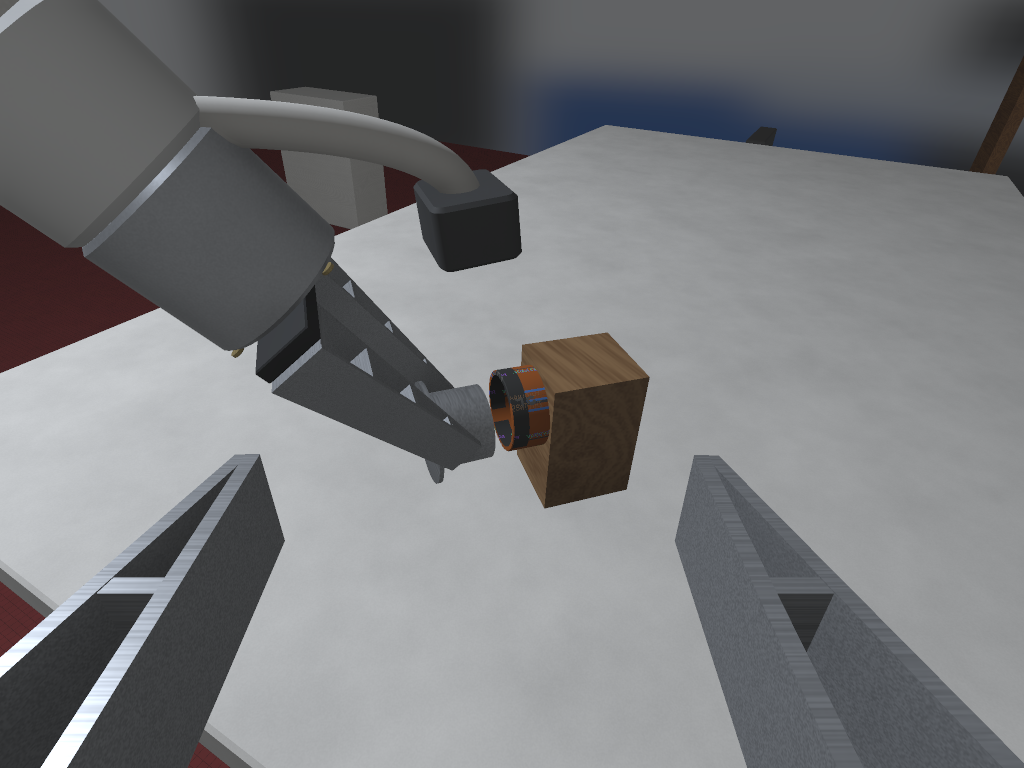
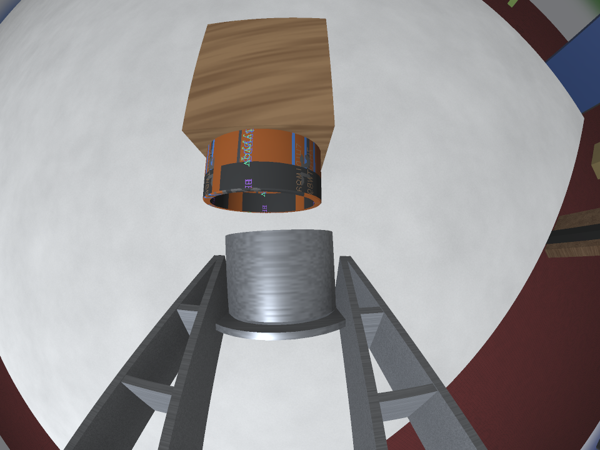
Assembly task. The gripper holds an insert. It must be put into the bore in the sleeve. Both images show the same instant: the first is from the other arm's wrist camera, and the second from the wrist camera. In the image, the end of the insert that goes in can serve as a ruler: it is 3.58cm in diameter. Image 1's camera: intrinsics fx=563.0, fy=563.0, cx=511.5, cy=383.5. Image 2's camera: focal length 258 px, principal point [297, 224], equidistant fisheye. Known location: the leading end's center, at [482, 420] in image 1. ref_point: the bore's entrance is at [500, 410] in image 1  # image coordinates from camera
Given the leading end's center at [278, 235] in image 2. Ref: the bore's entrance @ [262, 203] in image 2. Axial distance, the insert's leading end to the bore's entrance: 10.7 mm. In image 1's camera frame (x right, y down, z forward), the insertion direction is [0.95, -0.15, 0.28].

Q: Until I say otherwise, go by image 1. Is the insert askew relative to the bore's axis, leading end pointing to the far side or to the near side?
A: far side
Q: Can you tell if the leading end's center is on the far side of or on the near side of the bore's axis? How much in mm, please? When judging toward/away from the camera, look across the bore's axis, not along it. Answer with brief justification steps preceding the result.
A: Image 1: leading end at [482, 420], bore at [500, 410]
Image 2: leading end at [278, 235], bore at [262, 203]
Let g be the gap along the axis, d the offset away from image 1's camera, and s the offset downward in image 1
s ≈ 3.2 mm
In image 1 it looks 9.1 mm out along the axis: 0.97 g + 0.25 d = 9.1
In image 2 it looks 5.8 mm across the axis (right is positive): -0.69 d + 0.73 s = 5.8
Solving: g = 10.7 mm, d = -5.0 mm
Answer: 5.0 mm to the near side
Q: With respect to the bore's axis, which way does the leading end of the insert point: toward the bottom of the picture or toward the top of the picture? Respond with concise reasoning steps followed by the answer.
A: Leading end at [482, 420]
10 mm back along its center line: [462, 424]
If it were straight, that would be at [462, 424]
The difference has a component of 0.6 px toward the bottom of the picture
At about 2.1 px/mm, that's 0.6 / 2.1 = 0.3 mm
Its back end leans asin(0.3 / 10) = 2° that way, so its leading end points toward the top of the picture
Answer: up
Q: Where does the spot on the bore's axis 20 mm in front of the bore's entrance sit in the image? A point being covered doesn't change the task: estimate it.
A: [461, 417]
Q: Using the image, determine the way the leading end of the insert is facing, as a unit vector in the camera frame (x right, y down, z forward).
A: [0.93, -0.18, 0.32]
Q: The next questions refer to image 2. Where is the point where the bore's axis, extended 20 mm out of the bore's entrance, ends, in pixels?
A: [261, 262]
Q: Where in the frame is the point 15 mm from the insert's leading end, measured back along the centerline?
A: [280, 279]
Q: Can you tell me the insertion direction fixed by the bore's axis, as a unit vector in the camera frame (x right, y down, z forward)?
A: [0.00, -0.99, 0.12]
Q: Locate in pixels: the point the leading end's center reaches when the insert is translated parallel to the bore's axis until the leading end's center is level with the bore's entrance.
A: [279, 203]
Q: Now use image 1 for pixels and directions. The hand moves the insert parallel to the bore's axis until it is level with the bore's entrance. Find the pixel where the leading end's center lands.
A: [504, 416]
